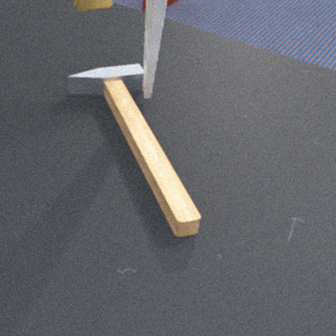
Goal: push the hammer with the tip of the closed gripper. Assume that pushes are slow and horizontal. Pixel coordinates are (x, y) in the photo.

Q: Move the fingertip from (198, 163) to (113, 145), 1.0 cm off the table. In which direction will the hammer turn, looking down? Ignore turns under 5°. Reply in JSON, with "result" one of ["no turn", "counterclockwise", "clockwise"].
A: {"result": "clockwise"}
